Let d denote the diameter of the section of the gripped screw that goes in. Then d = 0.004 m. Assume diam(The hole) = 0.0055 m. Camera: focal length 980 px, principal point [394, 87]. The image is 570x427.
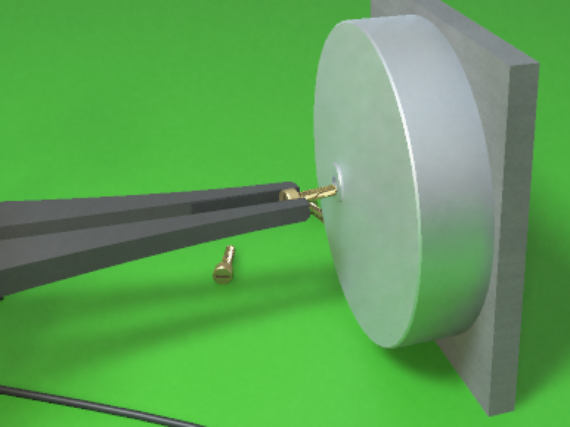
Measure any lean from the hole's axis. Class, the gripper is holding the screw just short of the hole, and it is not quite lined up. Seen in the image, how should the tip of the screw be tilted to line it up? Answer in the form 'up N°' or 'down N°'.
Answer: down 3.9°

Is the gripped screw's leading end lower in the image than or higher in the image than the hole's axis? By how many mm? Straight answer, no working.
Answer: lower, 2.5 mm

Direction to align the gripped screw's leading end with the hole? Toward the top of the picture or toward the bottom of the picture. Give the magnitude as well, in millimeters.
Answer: up, 2.5 mm

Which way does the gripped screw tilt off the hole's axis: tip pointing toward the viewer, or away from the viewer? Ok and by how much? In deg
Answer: Can't tell exactly from this view: probably between 4.0° away and 34.0° away. A closer look or another angle would help.
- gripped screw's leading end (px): [334, 189]
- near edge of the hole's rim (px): [336, 182]
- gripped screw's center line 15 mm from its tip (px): [297, 198]
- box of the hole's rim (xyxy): [332, 174, 336, 190]
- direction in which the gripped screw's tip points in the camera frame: [0.79, -0.13, 0.60]
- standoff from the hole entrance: 0.7 mm
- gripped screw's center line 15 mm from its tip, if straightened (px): [292, 195]
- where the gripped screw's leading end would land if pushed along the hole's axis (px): [336, 189]
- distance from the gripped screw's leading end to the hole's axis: 2.6 mm
